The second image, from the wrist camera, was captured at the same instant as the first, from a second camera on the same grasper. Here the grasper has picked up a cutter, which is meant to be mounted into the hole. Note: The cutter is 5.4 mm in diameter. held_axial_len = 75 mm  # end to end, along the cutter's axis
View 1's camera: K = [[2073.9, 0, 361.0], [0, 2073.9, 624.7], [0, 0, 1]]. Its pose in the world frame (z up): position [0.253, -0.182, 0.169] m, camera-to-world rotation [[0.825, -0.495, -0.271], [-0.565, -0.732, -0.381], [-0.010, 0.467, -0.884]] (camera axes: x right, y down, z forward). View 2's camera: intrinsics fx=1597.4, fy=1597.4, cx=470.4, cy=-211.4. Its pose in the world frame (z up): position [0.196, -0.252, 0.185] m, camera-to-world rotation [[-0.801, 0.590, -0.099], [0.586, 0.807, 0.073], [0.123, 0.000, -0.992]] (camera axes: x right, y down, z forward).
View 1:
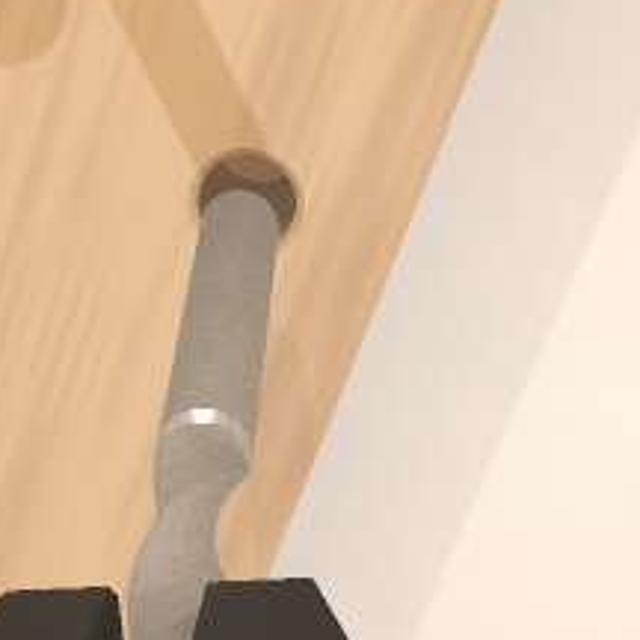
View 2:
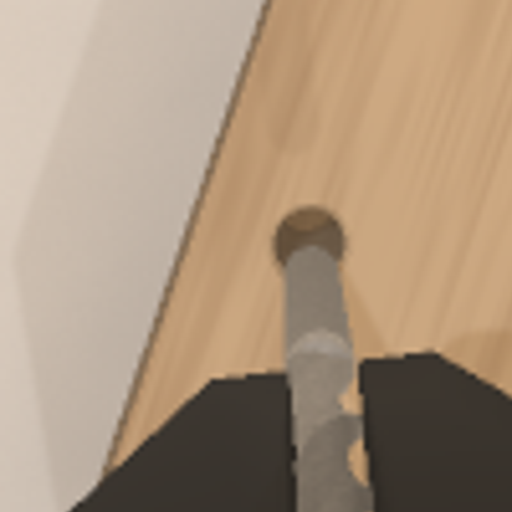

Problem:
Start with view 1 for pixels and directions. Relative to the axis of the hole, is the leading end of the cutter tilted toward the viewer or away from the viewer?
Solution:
Toward

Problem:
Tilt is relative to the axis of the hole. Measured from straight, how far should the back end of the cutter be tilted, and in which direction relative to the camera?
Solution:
5°, toward the camera
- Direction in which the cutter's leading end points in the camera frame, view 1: [0.01, -0.54, 0.84]
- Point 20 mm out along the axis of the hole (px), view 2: (314, 309)
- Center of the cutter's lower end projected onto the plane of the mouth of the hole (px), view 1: (246, 195)
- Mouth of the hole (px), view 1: (246, 205)

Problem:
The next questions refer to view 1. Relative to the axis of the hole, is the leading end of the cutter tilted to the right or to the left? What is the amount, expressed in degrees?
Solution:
1° left
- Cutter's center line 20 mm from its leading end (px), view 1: (220, 349)

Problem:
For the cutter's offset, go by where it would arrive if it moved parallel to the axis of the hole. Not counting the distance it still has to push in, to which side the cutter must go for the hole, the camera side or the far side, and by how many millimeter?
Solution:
To the far side, 0.7 mm.

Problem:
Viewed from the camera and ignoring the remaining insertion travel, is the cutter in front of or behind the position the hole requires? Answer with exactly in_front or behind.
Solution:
in_front
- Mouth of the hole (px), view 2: (309, 245)
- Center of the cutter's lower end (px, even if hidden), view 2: (311, 273)
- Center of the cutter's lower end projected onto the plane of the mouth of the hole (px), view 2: (309, 252)
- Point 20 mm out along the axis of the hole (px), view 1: (227, 296)
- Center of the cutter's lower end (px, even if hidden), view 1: (240, 224)
